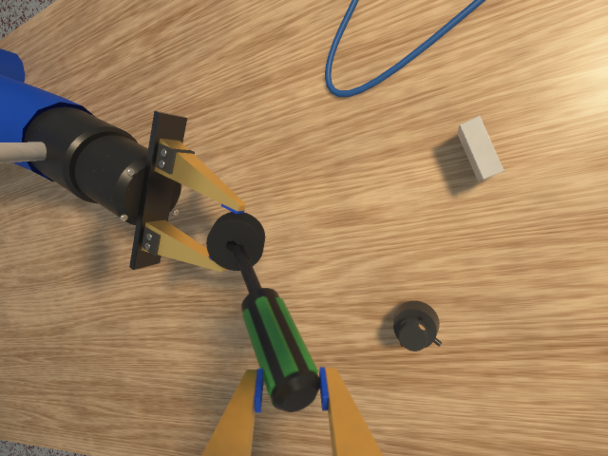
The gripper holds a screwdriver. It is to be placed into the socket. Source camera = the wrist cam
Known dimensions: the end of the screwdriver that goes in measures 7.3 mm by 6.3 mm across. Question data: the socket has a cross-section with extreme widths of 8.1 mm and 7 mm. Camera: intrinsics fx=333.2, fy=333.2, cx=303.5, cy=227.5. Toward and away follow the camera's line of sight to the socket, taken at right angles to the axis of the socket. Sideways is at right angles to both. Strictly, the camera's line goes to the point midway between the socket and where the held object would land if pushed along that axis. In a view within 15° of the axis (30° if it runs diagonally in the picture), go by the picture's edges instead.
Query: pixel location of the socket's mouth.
(231, 246)
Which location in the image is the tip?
(238, 248)
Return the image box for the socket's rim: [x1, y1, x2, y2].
[225, 240, 237, 251]
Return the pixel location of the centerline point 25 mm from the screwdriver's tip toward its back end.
(247, 271)
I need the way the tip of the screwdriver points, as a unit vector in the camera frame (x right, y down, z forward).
[-0.37, -0.49, 0.79]
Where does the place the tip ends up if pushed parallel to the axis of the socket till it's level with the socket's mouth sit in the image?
(238, 247)
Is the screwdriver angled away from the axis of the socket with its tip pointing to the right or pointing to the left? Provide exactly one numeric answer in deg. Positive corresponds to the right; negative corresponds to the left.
-22
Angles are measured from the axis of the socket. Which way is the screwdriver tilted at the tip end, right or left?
Left
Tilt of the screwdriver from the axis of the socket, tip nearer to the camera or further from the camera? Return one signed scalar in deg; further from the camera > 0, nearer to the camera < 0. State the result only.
-1
